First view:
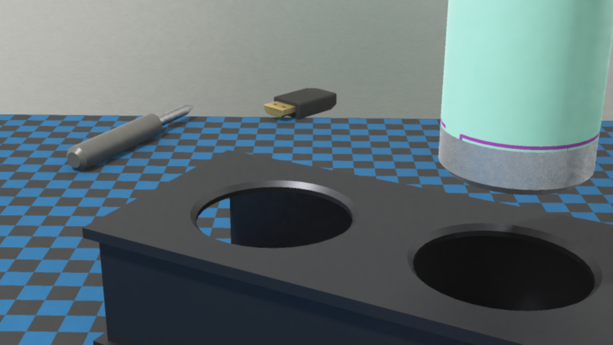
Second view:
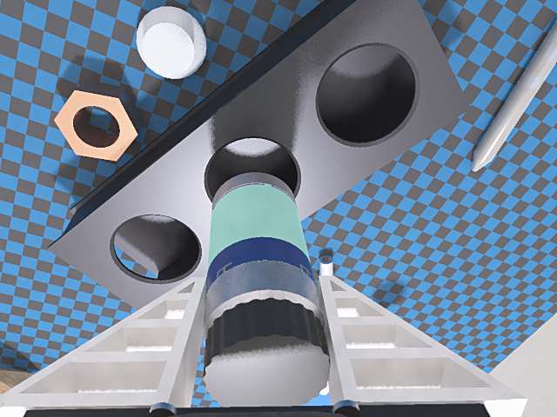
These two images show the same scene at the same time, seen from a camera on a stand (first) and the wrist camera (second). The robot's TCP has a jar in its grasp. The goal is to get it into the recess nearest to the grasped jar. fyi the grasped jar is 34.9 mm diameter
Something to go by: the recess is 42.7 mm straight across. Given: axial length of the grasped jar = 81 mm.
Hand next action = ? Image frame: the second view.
It's lined up and straight, so guide it straight in.
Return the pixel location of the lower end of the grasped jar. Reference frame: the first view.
(514,169)
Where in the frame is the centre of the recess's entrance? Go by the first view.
(502,262)
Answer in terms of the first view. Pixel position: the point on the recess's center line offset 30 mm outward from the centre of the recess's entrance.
(514,144)
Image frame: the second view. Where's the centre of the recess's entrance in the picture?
(253,181)
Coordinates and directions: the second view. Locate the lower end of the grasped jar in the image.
(254,206)
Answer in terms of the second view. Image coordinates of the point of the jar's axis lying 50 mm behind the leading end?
(261,291)
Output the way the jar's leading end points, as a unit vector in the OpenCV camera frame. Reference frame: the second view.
[-0.10, -0.55, 0.83]
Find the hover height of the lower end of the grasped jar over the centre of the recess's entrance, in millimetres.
23.5 mm
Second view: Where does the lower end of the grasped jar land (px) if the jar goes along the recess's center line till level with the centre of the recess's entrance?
(251,179)
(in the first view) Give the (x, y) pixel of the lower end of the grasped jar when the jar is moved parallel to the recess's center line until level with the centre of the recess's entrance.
(504,260)
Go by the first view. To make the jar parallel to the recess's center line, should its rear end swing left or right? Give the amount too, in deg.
0°
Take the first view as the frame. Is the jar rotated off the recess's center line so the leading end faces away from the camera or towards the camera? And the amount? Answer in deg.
0°
